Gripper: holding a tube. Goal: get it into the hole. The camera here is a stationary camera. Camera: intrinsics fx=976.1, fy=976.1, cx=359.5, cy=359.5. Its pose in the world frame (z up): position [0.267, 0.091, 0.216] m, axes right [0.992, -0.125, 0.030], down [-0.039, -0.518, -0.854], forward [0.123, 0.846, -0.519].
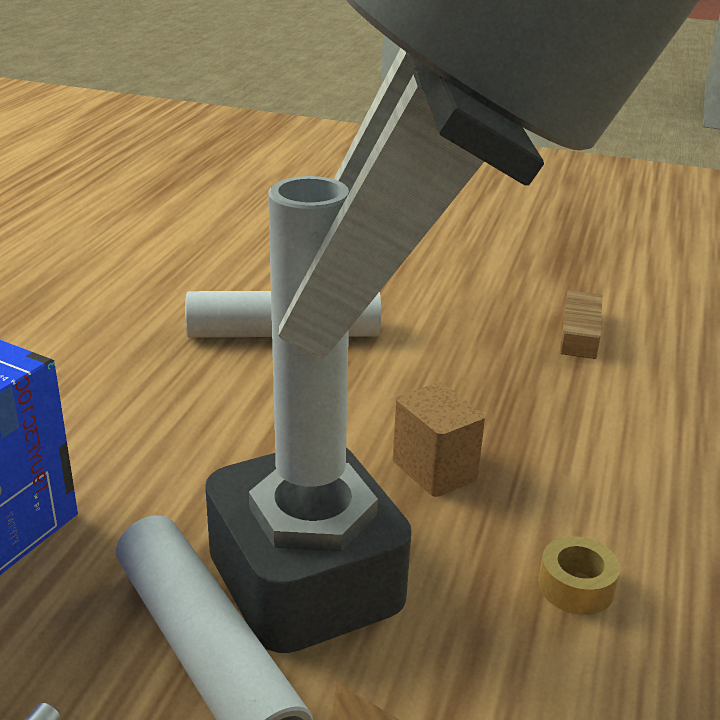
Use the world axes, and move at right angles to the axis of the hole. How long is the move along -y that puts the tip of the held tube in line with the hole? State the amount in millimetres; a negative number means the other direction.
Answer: 1.1
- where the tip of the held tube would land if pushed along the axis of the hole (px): [310, 493]

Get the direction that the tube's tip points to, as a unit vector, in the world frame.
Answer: [0.01, 0.00, -1.00]

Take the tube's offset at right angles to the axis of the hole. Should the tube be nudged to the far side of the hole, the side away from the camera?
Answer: No

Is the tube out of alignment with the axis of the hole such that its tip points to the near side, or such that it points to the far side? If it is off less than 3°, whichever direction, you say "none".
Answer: none

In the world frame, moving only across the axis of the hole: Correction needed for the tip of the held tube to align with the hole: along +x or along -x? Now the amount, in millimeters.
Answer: 0.7 mm +x
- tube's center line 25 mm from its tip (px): [310, 394]
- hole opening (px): [313, 495]

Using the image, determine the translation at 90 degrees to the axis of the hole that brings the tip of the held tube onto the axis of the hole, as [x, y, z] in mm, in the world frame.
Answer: [0.7, -1.1, 0.0]
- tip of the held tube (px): [310, 464]
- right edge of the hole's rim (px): [351, 495]

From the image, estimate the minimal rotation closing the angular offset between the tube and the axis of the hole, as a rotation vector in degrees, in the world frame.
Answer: [0, 0, 0]
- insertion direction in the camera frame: [-0.03, 0.85, 0.52]
